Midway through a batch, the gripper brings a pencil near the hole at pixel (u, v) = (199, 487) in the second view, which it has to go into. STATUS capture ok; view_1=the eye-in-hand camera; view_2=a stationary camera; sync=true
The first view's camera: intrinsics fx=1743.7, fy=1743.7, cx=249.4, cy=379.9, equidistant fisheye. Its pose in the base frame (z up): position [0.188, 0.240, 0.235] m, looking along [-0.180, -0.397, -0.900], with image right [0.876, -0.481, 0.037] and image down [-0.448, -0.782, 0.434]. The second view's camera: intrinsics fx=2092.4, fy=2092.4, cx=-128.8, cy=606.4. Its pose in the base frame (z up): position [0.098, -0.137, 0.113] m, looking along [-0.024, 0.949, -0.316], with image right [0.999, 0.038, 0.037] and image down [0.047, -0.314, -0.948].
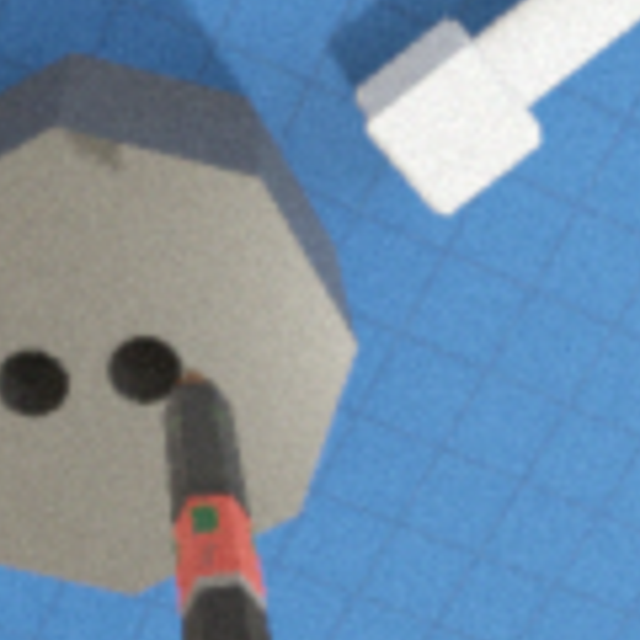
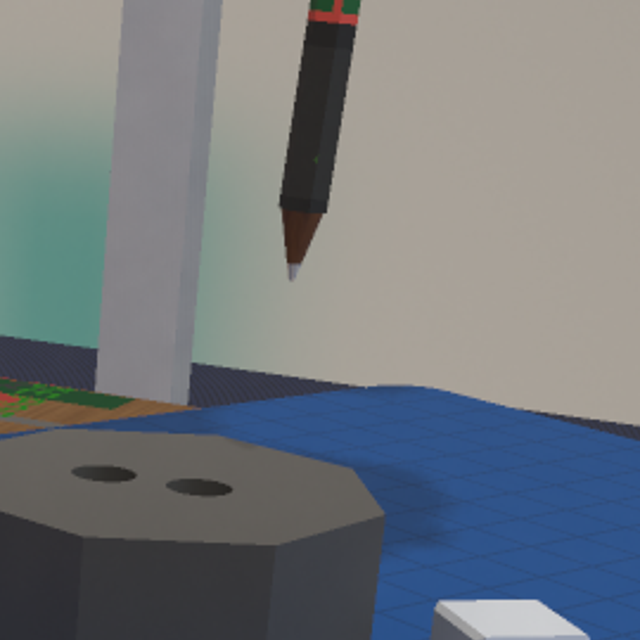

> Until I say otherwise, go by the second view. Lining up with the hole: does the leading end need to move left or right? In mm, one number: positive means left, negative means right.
+10

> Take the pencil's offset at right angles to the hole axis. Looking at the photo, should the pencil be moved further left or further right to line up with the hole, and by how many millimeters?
Further left, 10 mm

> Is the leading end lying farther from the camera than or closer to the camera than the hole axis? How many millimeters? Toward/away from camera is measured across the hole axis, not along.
11 mm farther

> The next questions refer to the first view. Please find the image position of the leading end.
[192, 370]

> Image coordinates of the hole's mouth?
[145, 370]

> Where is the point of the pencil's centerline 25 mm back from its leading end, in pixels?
[204, 471]

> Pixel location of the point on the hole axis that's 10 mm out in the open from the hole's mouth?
[143, 405]

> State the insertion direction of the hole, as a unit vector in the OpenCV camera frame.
[-0.04, -0.43, 0.90]

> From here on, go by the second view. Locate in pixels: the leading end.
[291, 281]

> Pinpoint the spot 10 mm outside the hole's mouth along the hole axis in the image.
[205, 420]

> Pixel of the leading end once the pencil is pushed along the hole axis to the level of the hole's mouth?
[271, 475]

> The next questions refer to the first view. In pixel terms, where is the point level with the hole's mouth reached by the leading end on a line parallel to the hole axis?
[190, 269]
